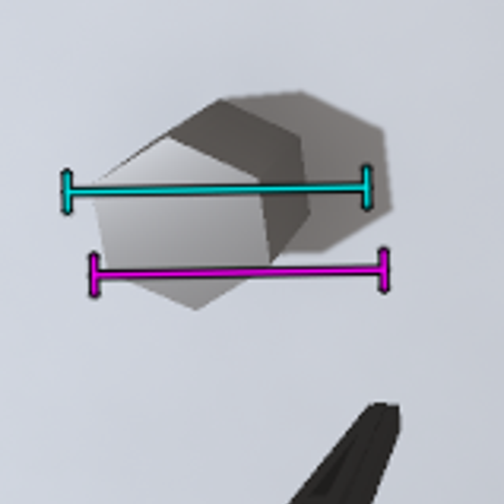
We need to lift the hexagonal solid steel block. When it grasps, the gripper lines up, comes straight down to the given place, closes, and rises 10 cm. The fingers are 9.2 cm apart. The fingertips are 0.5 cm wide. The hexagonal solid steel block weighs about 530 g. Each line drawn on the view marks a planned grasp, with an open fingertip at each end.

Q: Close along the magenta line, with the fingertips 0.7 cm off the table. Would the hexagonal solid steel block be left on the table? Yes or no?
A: Yes
